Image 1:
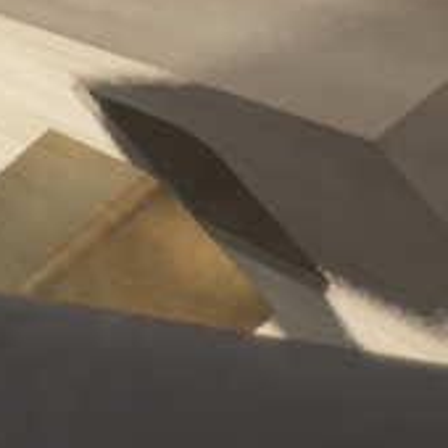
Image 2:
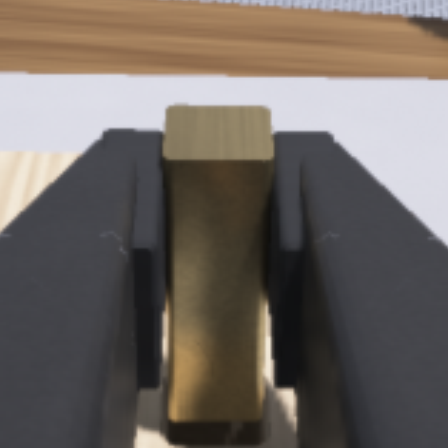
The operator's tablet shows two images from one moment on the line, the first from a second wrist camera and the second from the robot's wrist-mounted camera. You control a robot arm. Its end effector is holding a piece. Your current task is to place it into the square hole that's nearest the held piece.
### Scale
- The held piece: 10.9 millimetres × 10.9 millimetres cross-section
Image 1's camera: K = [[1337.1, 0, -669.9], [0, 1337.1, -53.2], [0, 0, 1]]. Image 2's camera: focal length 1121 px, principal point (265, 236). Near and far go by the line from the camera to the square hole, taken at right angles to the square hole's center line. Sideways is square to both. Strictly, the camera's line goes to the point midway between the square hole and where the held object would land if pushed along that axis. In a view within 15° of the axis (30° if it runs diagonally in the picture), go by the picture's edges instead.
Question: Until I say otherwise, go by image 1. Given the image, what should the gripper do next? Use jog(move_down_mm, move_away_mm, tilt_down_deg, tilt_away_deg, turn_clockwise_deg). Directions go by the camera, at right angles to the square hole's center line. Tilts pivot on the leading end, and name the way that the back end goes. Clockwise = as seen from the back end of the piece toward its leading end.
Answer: jog(0.2, -0.3, 0, 0, 0)
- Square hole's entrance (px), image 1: (195, 185)
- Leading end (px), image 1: (155, 215)
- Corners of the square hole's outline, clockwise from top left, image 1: (69, 87), (200, 139), (340, 299), (191, 225)
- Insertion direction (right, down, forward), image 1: [0.73, -0.68, -0.07]
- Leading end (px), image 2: (215, 388)
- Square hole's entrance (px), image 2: (215, 406)
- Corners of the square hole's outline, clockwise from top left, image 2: (167, 372), (262, 372), (266, 442), (164, 442)
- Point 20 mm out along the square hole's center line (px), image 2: (217, 275)
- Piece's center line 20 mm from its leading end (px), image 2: (217, 253)
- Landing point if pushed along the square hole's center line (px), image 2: (215, 404)
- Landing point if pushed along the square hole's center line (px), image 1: (192, 184)
